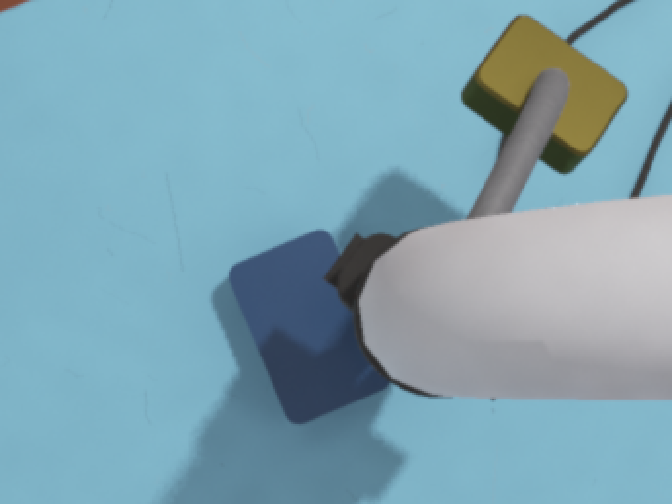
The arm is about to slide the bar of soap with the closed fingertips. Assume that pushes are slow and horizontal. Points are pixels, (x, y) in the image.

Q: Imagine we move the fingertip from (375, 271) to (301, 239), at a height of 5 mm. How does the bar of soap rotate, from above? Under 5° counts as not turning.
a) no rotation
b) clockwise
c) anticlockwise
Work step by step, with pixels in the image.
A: In the image, it goes mostly left.
The center of mass is at (309, 327).
The push's line passes above the center of mass.
Pushing left, above the center of mass, turns it counterclockwise.
Answer: c
